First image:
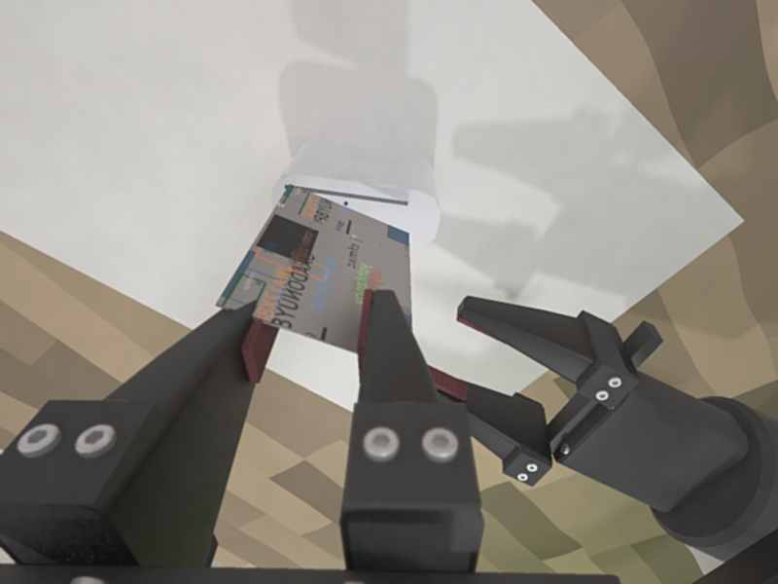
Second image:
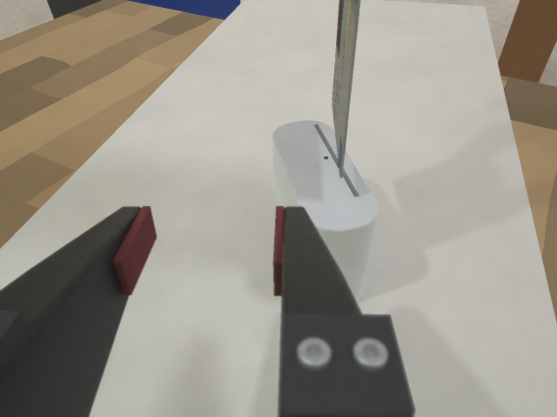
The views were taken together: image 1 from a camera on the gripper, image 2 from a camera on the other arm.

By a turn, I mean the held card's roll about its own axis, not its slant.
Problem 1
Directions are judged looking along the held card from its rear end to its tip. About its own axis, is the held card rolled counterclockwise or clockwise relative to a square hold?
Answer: clockwise
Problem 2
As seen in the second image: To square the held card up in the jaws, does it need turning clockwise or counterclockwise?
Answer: counterclockwise
